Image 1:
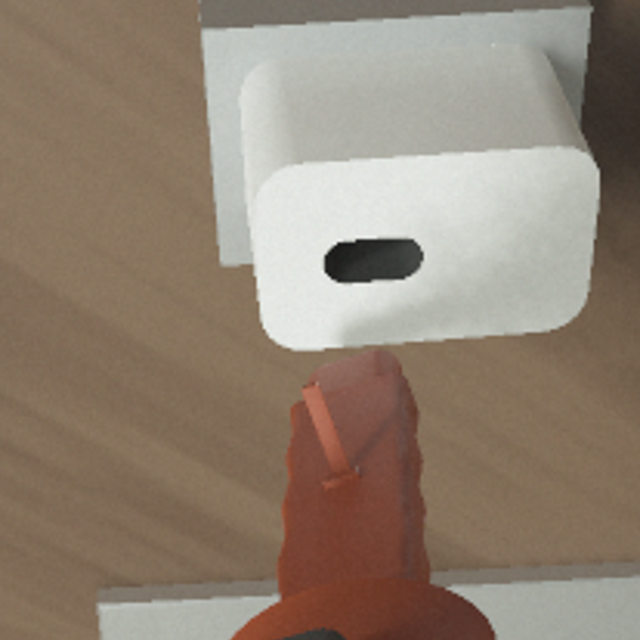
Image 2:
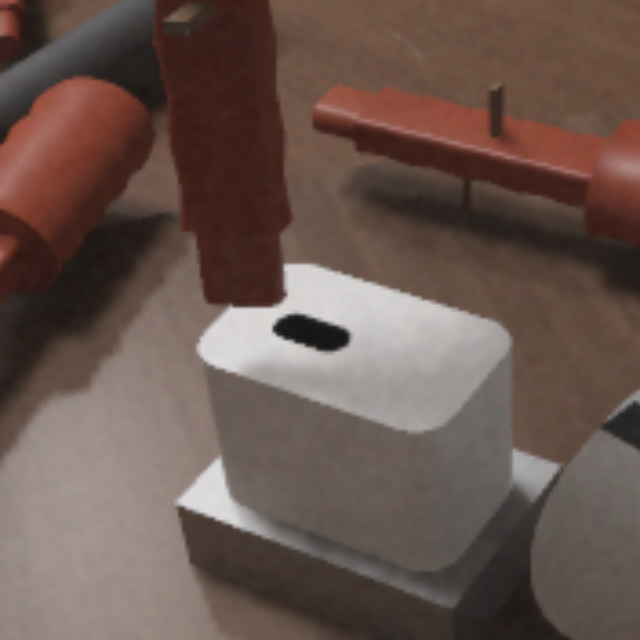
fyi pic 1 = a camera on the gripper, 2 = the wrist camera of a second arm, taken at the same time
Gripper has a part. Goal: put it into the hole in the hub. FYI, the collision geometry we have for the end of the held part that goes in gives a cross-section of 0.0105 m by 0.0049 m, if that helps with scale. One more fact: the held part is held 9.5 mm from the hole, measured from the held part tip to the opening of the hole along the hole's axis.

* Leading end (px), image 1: (354, 376)
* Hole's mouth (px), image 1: (373, 260)
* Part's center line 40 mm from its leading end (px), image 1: (353, 573)
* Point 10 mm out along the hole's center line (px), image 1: (385, 313)
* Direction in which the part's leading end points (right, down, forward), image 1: [0.00, -0.52, 0.86]
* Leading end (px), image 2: (245, 299)
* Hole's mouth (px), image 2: (312, 332)
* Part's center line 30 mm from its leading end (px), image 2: (215, 34)
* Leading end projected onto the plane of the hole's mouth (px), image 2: (256, 362)
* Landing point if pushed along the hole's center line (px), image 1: (344, 325)

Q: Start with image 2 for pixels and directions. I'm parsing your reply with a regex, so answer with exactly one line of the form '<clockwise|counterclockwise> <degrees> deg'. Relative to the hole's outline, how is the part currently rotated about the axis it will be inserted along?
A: counterclockwise 17 deg

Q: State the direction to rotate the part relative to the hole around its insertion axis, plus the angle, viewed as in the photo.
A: clockwise, 17°

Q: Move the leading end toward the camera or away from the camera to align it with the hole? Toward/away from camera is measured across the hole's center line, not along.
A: Away

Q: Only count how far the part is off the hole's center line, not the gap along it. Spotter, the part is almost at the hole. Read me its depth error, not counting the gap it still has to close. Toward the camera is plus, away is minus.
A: +4.5 mm

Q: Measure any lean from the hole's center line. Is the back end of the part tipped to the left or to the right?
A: right

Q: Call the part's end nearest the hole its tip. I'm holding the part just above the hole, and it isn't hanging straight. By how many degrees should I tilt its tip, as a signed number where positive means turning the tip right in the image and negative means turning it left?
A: 3°

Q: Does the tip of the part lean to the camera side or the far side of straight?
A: It leans to the camera side, by 14°.

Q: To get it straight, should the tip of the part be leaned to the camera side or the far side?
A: Lean it 14° to the far side.

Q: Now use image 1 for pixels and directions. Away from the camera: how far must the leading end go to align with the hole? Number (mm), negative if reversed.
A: -7.6

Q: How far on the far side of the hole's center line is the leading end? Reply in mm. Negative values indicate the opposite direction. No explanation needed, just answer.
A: +7.6

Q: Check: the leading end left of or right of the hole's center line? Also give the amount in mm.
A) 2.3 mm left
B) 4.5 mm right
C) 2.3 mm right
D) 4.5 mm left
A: D

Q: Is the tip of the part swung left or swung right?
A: It's swung right.

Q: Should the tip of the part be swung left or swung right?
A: It should be swung left.
